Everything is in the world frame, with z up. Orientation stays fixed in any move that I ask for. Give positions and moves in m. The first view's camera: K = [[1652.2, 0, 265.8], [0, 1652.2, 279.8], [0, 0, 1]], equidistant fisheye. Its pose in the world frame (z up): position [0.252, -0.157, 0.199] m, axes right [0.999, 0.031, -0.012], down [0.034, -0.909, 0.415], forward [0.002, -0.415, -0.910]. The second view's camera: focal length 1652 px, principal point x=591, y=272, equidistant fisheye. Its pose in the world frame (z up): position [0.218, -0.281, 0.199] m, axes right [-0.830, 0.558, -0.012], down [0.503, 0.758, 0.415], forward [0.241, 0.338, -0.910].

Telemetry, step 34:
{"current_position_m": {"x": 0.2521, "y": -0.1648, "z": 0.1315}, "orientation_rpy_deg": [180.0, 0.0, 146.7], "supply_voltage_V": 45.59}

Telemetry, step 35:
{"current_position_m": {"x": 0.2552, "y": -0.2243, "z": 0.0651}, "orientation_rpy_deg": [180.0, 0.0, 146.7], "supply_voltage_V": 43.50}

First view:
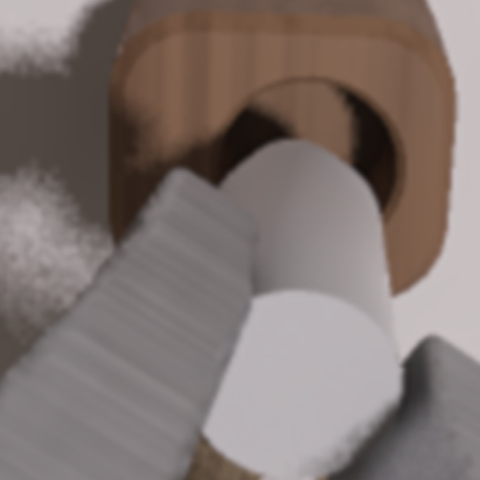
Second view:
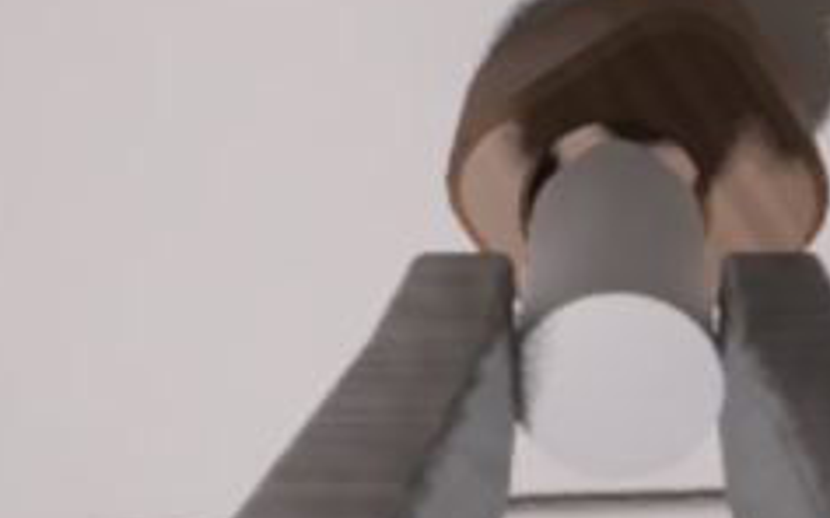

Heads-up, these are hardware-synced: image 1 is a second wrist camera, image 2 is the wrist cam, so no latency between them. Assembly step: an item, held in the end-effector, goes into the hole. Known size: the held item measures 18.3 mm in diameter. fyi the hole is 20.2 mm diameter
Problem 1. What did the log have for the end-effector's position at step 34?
{"x": 0.2521, "y": -0.1648, "z": 0.1315}
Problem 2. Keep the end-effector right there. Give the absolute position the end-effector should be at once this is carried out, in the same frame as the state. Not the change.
{"x": 0.2552, "y": -0.2243, "z": 0.0651}
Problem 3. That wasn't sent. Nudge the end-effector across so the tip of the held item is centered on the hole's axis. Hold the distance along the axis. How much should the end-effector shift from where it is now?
{"x": 0.0016, "y": 0.0021, "z": 0.0000}
